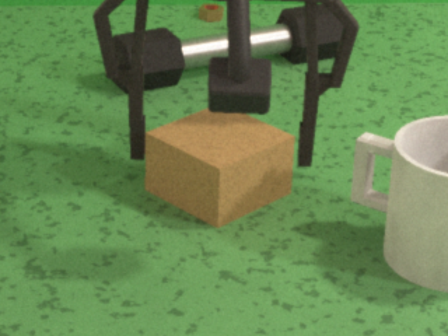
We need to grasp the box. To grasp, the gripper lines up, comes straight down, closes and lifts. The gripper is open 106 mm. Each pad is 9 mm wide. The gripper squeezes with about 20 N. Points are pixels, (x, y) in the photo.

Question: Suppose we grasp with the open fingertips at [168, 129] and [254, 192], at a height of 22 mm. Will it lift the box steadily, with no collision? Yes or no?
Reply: Yes
